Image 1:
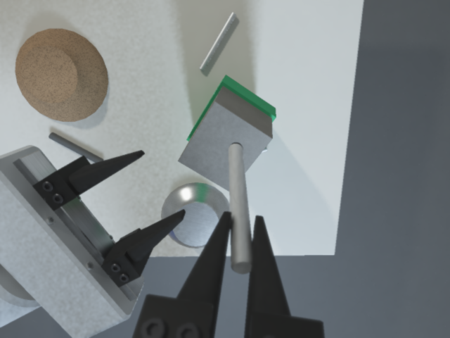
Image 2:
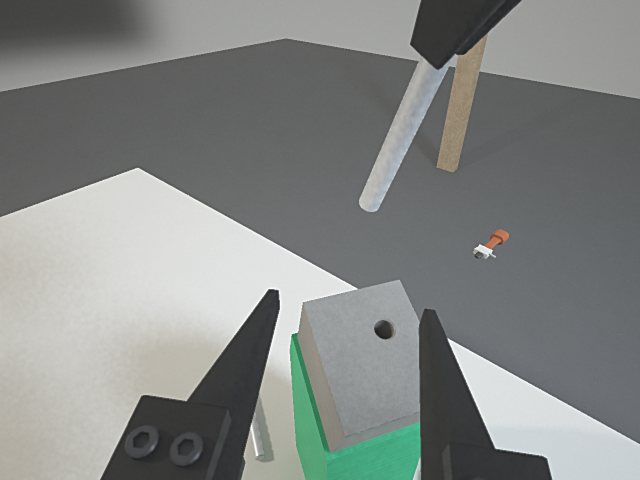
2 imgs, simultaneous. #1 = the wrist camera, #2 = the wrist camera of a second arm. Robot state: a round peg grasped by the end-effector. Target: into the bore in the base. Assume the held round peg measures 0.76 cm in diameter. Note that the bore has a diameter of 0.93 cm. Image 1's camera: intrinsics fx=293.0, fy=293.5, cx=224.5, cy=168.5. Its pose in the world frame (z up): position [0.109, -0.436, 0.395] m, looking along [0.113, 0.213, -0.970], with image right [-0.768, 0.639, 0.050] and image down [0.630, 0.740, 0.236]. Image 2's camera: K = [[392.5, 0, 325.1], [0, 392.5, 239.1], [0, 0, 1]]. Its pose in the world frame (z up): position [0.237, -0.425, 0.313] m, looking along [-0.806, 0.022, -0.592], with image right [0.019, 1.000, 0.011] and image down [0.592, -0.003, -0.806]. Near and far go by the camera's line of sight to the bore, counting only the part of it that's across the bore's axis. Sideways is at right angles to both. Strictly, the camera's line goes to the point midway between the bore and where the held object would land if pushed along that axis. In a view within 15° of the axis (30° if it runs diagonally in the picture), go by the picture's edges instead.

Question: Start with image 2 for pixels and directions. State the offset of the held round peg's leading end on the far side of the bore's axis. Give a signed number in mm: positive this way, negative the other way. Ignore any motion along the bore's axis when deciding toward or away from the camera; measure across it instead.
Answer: 12.3

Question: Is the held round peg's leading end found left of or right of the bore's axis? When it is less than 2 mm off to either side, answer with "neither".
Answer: Left

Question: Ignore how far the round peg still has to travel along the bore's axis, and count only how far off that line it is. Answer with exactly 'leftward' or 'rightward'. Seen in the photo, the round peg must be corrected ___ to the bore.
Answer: rightward

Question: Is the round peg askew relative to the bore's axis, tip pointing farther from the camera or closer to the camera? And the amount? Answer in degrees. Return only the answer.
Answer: 6 degrees closer

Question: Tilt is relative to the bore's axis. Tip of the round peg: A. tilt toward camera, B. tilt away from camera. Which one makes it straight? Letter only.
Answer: B

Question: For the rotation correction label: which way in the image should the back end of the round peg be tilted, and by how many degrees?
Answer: Left, 5°

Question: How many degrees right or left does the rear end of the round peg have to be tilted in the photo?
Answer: 5° left.
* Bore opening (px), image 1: (236, 148)
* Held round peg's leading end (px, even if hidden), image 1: (235, 149)
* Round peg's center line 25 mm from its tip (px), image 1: (237, 174)
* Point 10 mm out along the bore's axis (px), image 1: (234, 154)
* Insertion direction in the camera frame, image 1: [0.13, -0.49, 0.86]
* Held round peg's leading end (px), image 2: (368, 205)
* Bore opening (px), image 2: (384, 328)
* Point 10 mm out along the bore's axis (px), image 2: (389, 319)
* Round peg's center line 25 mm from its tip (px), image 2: (393, 151)
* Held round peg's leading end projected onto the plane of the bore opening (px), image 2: (343, 284)
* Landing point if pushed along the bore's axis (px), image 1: (243, 113)
